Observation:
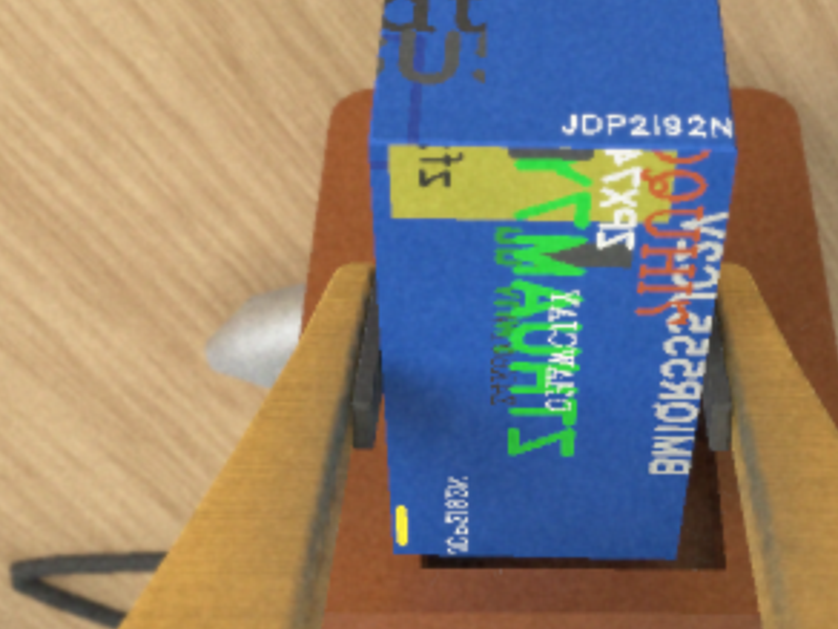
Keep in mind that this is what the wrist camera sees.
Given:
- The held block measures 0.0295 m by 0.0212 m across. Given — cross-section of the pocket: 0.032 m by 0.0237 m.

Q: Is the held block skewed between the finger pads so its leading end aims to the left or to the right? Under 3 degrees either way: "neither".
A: neither
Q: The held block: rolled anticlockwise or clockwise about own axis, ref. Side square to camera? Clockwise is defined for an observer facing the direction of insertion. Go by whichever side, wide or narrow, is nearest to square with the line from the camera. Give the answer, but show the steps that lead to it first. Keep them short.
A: Across its leading end, its midline runs from [399, 471] to [669, 476]
Square to the camera, that would run from [400, 467] to [669, 480]
So it's rolled about 2° anticlockwise
Answer: Anticlockwise
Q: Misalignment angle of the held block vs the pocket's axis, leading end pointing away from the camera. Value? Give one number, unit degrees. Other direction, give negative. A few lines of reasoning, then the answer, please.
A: If it were straight, the held block would be seen about 36° from end-on
It's seen about 35° from end-on
Its rear end leans 36 - 35 = 1° nearer to the camera, so its leading end points further from the camera
Answer: 1
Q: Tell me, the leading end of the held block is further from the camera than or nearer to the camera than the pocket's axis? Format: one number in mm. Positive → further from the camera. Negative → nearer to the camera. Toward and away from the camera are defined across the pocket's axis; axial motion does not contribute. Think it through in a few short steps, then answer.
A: Leading end at [534, 473], pocket at [571, 475]
Gap along the axis ≈ 0.8 mm
Pushed straight in, it lands at [534, 477]
Its miss has a component of 3.0 px nearer to the camera
Scale that way ≈ 7.56 px/mm
Offset = 3.0 / 7.56 = 0.4 mm
Answer: -0.4
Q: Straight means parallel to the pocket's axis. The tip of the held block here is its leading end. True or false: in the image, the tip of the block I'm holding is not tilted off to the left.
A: False
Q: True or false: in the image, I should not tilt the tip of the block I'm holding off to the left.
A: True
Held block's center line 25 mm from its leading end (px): [541, 326]
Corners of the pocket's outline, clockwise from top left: [431, 389], [709, 390], [726, 569], [420, 568]
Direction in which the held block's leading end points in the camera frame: [-0.02, 0.72, 0.69]
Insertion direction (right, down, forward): [0.01, 0.74, 0.67]
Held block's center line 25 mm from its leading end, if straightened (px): [534, 322]
